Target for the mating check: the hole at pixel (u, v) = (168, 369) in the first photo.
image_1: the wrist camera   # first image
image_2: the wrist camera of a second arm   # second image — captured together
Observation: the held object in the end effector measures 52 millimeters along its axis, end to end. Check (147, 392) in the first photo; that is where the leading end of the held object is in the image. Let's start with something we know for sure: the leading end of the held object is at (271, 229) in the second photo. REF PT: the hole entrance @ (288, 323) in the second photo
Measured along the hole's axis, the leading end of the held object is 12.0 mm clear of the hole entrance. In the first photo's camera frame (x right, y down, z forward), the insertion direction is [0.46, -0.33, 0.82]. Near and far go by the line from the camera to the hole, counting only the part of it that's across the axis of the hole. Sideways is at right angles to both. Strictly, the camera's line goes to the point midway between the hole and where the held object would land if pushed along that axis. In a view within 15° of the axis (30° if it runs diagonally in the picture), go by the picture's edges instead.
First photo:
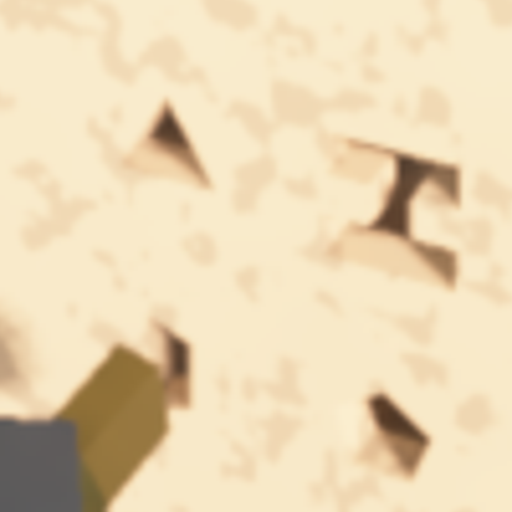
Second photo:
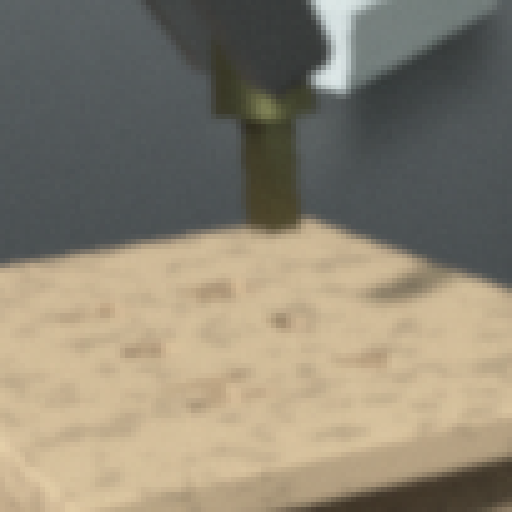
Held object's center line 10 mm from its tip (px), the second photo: (264, 126)

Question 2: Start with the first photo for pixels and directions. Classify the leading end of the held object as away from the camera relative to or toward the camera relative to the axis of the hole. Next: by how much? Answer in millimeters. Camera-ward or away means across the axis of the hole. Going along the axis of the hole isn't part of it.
9 mm toward

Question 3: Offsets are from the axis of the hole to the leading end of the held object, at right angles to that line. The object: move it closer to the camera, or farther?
Farther
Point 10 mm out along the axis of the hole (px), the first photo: (94, 458)
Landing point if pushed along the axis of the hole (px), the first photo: (235, 286)

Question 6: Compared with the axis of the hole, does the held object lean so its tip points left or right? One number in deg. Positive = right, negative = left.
+0.1

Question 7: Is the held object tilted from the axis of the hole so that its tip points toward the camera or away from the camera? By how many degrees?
4.3° toward
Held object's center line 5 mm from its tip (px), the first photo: (103, 443)

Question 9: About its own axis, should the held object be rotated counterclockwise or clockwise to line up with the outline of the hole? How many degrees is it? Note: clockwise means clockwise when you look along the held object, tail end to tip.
7.0° clockwise
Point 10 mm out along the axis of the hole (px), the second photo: (281, 228)
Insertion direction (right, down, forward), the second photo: [0.08, 0.98, 0.18]
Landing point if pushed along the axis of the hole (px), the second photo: (279, 349)

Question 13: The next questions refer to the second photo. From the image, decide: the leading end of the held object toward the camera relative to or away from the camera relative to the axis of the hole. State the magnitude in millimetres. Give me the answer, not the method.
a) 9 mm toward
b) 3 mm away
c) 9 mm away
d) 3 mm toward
a

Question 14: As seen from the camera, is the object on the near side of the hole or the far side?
near

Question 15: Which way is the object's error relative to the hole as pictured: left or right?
Left

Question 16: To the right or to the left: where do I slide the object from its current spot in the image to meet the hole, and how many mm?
To the right, 1 mm
